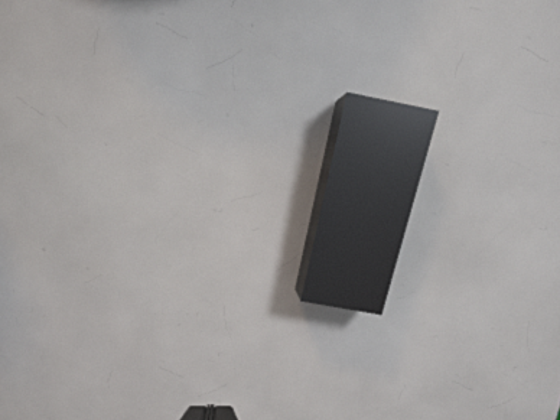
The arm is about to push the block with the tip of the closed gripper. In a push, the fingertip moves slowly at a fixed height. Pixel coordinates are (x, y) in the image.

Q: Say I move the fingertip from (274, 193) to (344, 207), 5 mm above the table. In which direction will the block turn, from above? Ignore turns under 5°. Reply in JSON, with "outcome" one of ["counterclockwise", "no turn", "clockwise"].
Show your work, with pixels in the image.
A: In the image, it goes mostly right.
The center of mass is at (359, 209). Projected to the push's height, it's at (354, 208).
The push's line passes through the center of mass.
Pushing right, through the center of mass, slides it with almost no turn.
Answer: {"outcome": "no turn"}
